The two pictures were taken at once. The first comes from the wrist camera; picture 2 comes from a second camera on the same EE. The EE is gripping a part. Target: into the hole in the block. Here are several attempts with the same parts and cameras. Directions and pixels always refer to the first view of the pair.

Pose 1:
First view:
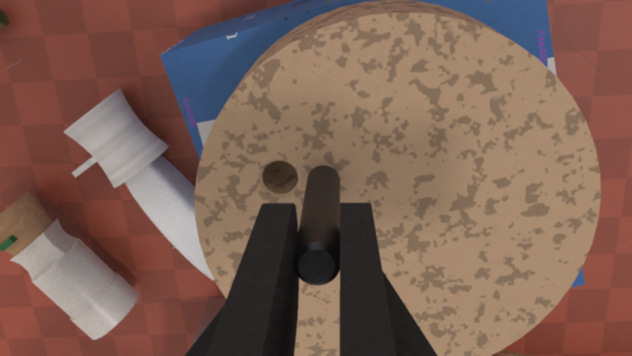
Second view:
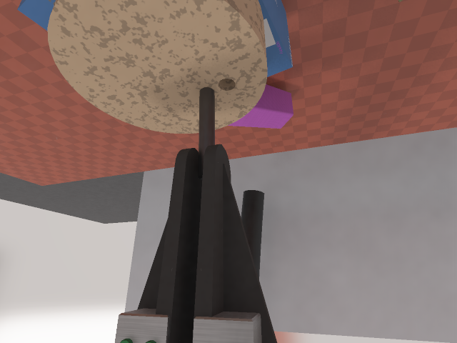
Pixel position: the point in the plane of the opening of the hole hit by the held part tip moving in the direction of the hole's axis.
[323, 179]
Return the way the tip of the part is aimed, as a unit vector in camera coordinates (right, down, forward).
[0.04, -0.29, 0.96]

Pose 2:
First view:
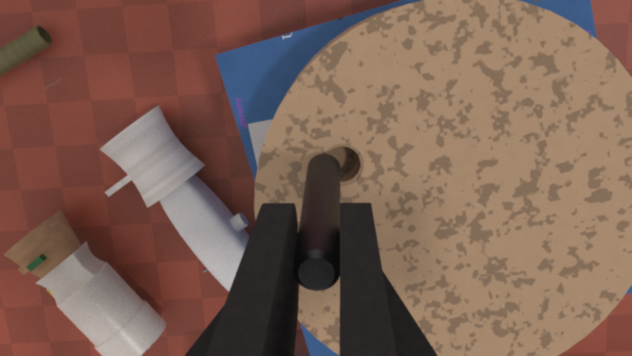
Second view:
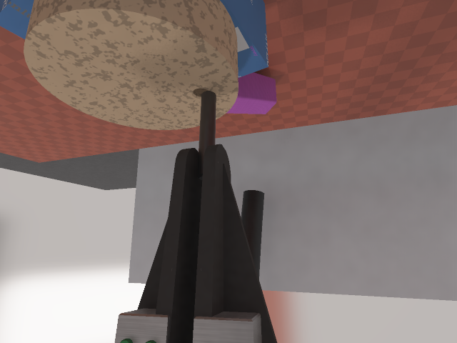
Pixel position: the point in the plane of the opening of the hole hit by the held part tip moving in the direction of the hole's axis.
[324, 166]
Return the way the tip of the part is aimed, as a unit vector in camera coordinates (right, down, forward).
[0.04, -0.38, 0.92]

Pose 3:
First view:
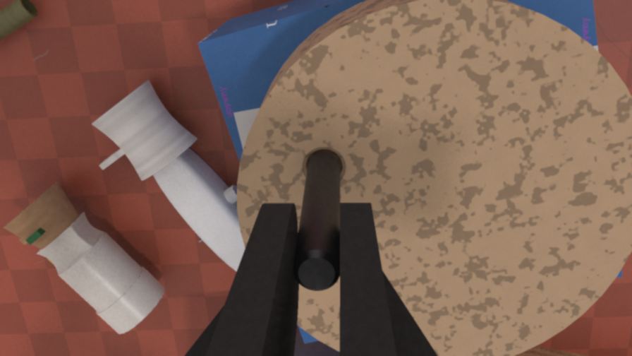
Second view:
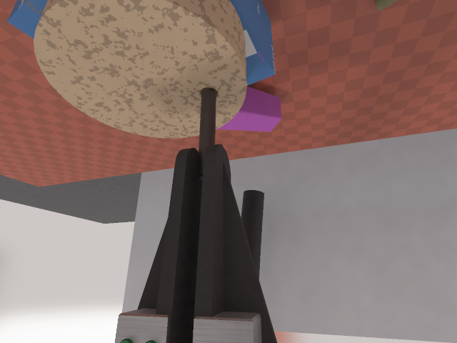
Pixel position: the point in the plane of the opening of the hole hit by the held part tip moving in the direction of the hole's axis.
[324, 167]
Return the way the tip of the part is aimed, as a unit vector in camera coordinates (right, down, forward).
[0.04, -0.38, 0.92]

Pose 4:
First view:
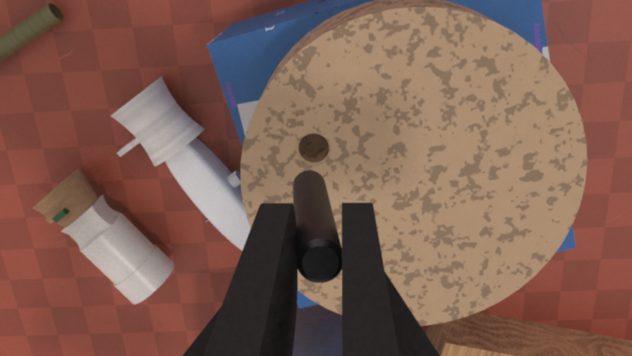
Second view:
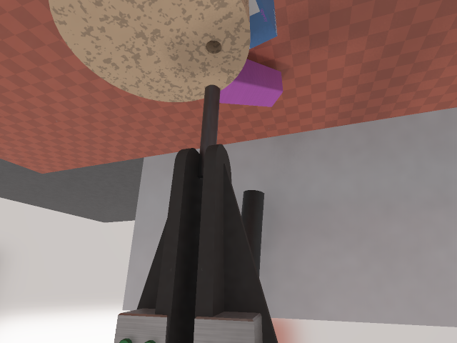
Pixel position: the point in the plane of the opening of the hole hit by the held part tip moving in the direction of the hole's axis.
[313, 147]
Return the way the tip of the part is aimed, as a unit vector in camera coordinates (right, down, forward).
[-0.05, -0.26, 0.97]

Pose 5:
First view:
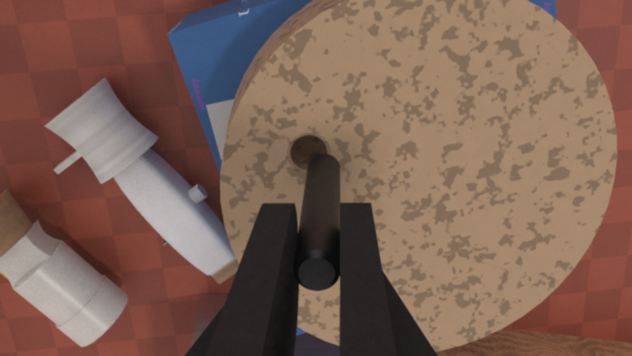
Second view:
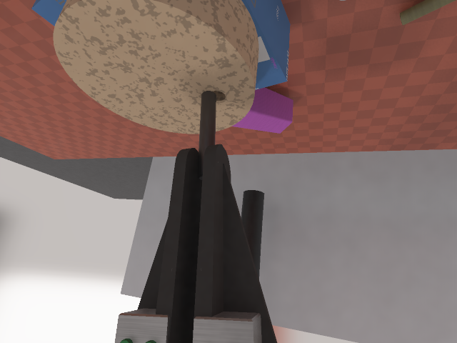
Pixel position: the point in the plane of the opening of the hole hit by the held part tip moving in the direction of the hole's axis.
[323, 166]
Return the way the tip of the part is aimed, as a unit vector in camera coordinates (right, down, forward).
[0.04, -0.38, 0.92]

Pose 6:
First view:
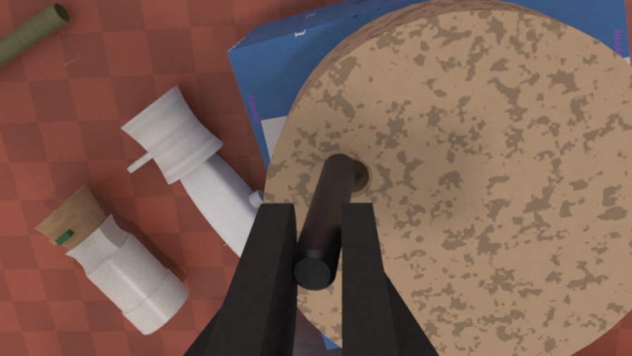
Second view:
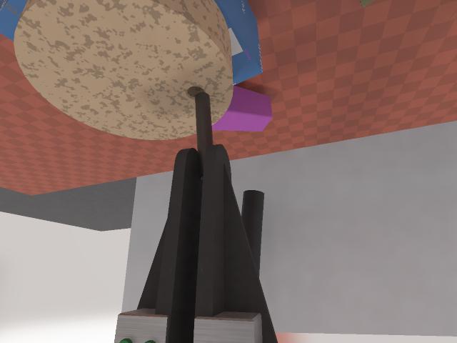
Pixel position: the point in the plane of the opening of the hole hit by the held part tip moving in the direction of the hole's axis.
[340, 167]
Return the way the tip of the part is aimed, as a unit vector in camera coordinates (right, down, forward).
[0.13, -0.38, 0.92]
